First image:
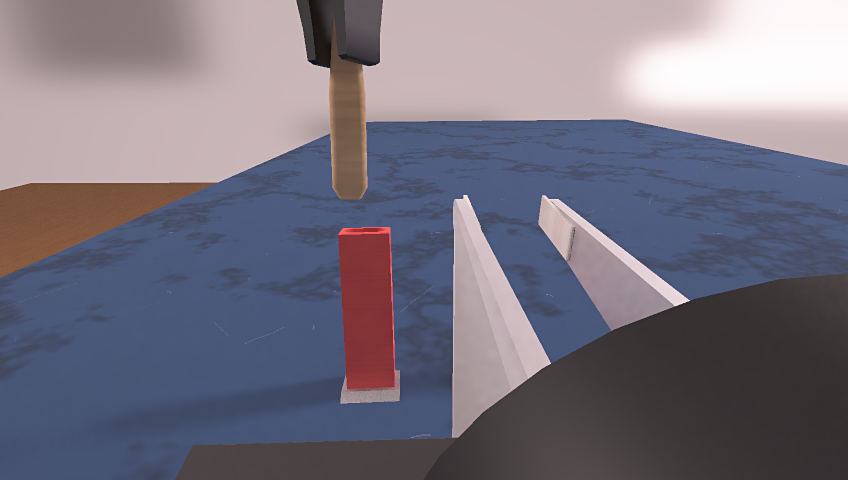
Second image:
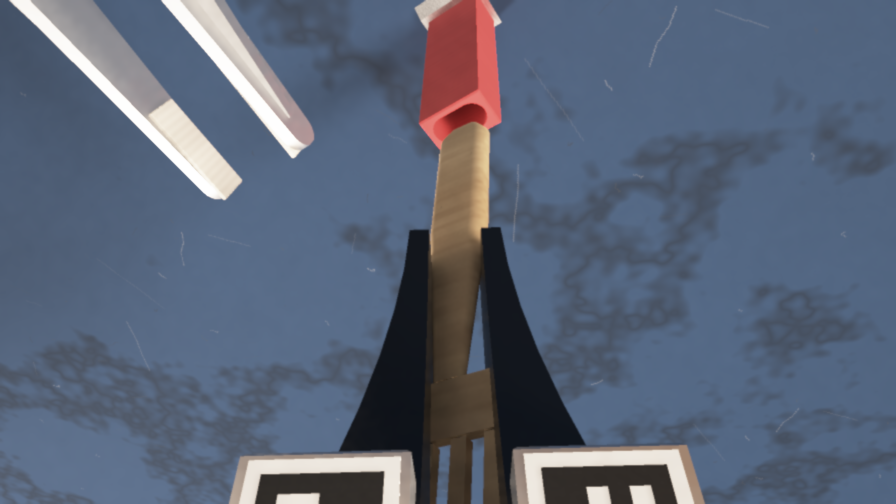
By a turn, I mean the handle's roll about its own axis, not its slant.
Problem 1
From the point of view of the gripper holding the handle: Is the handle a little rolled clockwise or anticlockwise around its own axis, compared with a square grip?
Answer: Anticlockwise
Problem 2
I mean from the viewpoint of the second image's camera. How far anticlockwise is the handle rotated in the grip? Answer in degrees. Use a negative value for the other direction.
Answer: 28
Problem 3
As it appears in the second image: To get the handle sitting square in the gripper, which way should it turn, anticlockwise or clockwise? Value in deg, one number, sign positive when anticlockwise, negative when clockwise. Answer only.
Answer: -28
